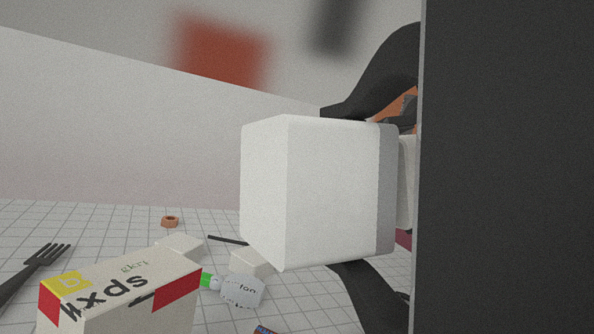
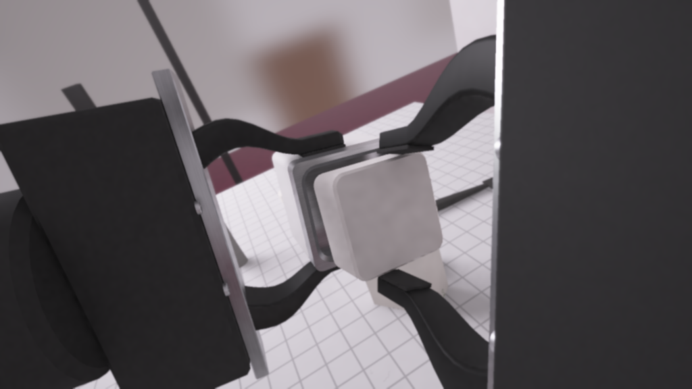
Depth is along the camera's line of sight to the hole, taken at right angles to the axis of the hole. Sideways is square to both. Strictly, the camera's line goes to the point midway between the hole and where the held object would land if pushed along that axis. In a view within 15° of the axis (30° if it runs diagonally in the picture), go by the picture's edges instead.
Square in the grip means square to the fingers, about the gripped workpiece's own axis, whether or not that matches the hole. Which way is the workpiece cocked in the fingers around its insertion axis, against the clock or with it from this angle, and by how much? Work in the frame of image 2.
Against the clock, 16°

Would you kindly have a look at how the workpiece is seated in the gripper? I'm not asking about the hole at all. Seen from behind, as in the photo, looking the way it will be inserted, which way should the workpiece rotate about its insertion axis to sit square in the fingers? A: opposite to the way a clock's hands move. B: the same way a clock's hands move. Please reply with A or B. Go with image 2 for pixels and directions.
B

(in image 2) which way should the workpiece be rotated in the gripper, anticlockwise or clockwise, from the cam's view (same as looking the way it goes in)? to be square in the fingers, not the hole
clockwise

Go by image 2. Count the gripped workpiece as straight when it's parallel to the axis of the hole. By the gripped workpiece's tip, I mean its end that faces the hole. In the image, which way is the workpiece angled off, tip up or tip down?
Tip down

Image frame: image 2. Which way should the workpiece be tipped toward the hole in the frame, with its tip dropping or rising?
rising

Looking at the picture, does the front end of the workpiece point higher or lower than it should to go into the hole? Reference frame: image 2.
lower

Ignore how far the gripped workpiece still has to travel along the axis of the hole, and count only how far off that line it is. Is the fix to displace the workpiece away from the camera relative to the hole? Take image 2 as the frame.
Yes

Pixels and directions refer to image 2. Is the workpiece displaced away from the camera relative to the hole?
No
